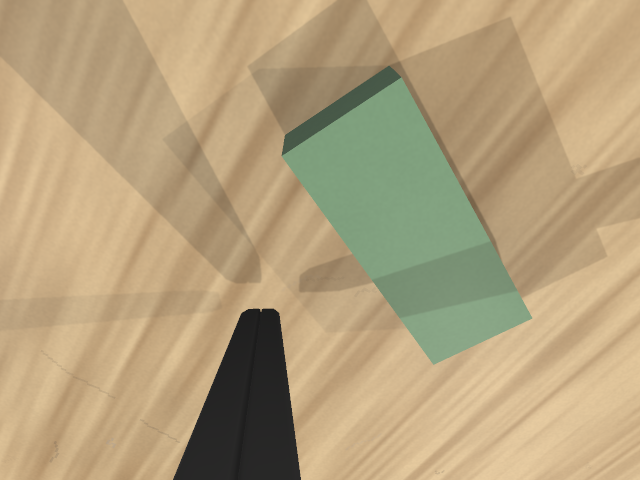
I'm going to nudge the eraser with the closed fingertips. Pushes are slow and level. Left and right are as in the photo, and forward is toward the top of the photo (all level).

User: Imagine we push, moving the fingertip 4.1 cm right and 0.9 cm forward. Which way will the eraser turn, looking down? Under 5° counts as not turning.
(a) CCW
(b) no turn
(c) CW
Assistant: a

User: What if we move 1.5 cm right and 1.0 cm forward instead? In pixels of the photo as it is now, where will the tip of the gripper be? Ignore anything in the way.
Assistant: [339, 272]

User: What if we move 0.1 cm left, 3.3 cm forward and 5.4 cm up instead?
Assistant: [113, 446]
